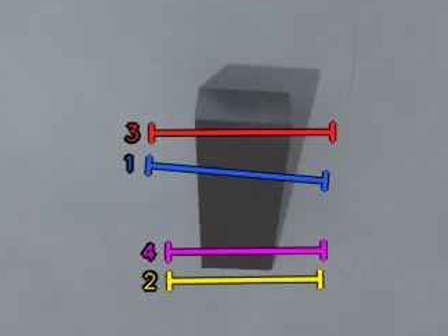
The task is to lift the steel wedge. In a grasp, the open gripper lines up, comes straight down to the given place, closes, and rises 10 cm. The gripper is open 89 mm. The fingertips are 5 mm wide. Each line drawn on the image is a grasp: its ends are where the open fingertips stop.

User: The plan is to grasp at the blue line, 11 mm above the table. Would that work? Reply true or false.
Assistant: true
